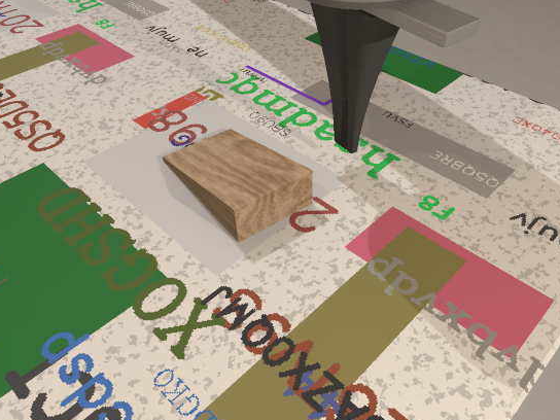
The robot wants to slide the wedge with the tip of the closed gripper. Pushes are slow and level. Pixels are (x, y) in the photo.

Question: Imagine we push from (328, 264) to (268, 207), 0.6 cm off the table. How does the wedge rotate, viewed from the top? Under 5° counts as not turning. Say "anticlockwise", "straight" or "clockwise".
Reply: straight
